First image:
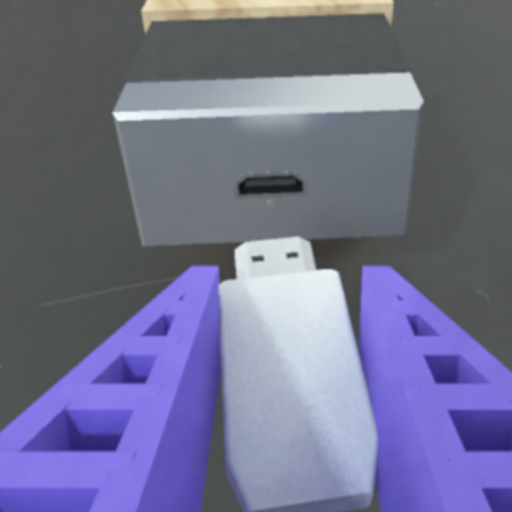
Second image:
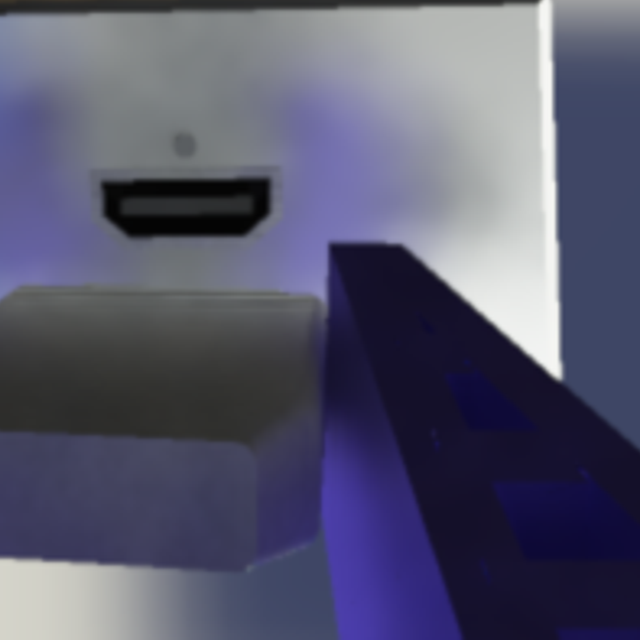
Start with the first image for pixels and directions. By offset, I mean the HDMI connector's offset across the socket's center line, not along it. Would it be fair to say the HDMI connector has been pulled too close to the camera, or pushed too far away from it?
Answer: pulled
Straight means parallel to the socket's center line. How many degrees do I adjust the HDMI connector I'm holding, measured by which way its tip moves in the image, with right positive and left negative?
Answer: 6°
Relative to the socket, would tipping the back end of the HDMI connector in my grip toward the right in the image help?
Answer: No
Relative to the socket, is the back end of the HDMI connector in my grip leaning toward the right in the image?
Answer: Yes
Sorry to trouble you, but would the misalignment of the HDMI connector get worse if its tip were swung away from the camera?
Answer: No
